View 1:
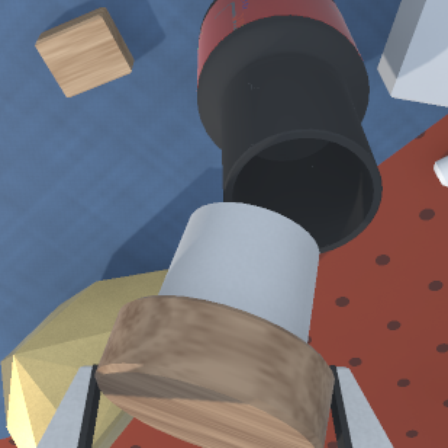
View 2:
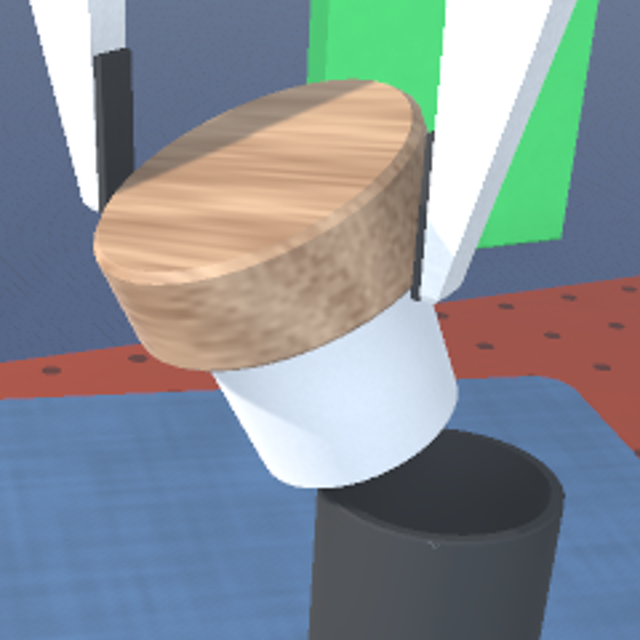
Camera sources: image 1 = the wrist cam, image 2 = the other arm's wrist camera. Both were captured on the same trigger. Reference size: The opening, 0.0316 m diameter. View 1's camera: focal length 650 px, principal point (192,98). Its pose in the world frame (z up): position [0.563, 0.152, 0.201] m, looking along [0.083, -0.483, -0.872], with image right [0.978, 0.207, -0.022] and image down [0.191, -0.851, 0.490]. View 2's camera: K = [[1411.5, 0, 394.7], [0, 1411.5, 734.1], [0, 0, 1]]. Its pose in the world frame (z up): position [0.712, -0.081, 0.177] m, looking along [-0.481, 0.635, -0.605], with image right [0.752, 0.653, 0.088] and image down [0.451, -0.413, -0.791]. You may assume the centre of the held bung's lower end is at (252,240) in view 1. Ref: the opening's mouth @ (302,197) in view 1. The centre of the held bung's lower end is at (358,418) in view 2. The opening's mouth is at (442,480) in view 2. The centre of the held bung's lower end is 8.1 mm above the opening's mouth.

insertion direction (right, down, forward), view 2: [-0.09, 0.79, 0.61]
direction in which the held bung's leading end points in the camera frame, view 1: [0.29, -0.74, 0.61]
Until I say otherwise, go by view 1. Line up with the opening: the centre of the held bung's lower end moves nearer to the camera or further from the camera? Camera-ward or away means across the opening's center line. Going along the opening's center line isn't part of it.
nearer
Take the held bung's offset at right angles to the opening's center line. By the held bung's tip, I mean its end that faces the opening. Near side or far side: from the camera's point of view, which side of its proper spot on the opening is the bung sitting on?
Far side
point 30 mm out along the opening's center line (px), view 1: (322,299)
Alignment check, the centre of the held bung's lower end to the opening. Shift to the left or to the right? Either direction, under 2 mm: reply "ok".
right
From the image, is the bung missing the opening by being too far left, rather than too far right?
Yes
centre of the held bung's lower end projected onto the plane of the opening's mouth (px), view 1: (250,216)
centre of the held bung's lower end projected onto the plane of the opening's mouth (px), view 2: (354,471)
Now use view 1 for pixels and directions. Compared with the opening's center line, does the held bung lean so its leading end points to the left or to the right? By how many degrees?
right, 19°
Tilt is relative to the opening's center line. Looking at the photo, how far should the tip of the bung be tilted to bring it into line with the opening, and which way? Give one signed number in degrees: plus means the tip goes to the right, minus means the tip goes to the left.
-19°
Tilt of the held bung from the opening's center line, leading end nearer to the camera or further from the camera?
nearer
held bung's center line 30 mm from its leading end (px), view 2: (276,228)
